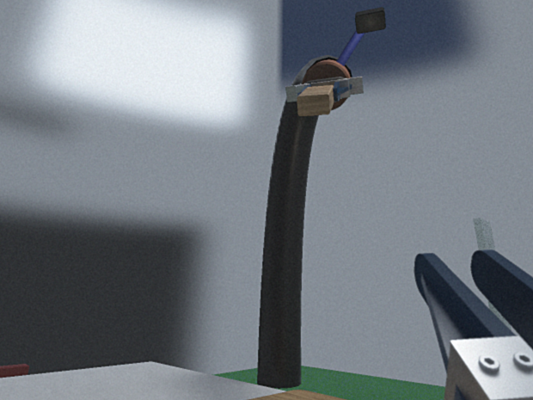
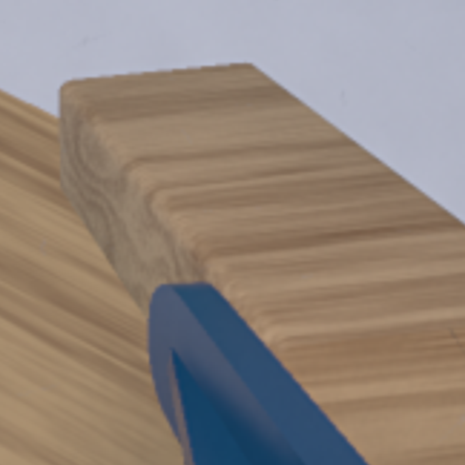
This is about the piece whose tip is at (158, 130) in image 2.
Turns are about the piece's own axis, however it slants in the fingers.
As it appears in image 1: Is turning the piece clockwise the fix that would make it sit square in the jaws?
no
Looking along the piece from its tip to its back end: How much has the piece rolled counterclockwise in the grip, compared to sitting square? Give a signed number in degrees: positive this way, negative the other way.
-3
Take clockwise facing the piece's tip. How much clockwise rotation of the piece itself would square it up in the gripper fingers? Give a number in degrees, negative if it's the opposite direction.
-3
